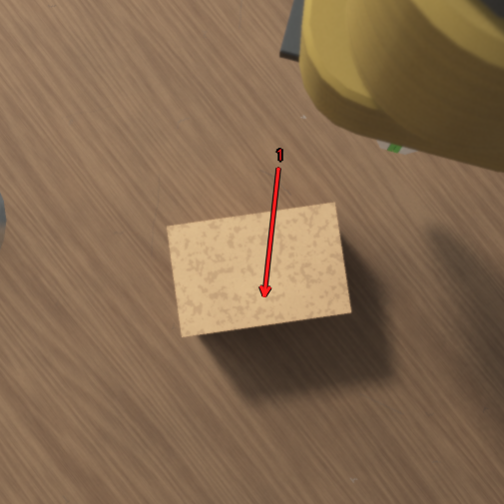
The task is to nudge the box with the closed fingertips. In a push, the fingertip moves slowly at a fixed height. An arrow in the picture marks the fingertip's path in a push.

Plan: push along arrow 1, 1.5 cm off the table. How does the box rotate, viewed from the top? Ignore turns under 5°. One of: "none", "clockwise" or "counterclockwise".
clockwise
